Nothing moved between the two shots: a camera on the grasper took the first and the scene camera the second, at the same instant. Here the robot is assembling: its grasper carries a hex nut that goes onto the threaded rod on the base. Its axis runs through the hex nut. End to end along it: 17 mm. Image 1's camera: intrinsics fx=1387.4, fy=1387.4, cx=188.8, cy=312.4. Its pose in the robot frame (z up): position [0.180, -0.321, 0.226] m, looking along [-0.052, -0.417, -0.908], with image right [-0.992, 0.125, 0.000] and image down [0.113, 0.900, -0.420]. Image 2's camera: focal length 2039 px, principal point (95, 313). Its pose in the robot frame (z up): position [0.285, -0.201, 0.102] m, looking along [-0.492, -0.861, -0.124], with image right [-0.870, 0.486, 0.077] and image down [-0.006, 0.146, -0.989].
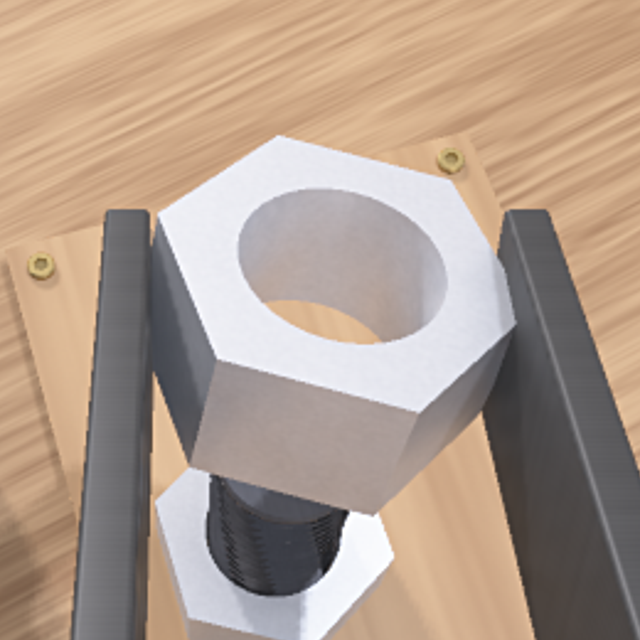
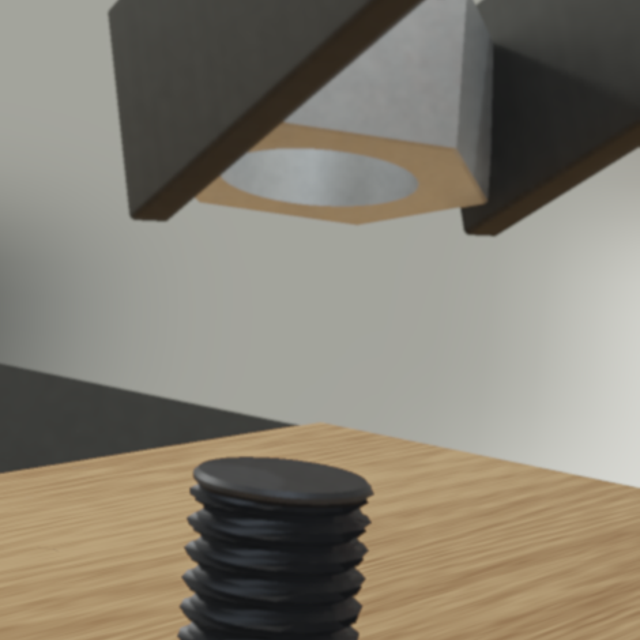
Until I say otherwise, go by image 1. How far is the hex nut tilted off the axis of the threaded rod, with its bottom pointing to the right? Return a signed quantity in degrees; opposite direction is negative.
-5
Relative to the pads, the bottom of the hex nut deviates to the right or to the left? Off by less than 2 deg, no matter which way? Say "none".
left
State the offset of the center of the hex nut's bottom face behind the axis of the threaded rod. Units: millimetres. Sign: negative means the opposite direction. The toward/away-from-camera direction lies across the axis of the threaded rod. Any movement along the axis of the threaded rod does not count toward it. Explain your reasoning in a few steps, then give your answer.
Image 1: bottom at (305, 373), threaded rod at (289, 449)
Image 2: bottom at (318, 178), threaded rod at (282, 474)
Let g be the gap along the axis, d the offset away from image 1's camera, and s the offset to the right in image 1
s ≈ 0.2 mm
In image 1 it looks 8.1 mm out along the axis: 0.34 g + 0.94 d = 8.1
In image 2 it looks 30.8 mm out along the axis: 0.98 g + 0.19 d + 0.05 s = 30.8
Solving: g = 32.0 mm, d = -3.0 mm
Answer: -3.0
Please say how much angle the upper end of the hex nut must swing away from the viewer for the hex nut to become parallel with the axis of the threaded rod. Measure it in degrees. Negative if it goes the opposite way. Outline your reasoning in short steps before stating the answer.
If it were straight, the hex nut would be seen about 23° from end-on
It's seen about 41° from end-on
Its upper end leans 41 - 23 = 18° away from the viewer, so its bottom points toward the viewer
Answer: -18
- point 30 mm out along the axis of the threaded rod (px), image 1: (307, 356)
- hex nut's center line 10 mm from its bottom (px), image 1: (326, 310)
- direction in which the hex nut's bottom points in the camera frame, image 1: [-0.15, 0.66, 0.74]
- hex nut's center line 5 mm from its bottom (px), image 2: (321, 132)
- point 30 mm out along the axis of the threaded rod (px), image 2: (307, 194)
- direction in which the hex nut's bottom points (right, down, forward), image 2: [-0.10, 0.97, -0.21]
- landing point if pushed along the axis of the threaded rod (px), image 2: (290, 479)
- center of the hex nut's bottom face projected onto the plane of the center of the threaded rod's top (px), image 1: (286, 469)
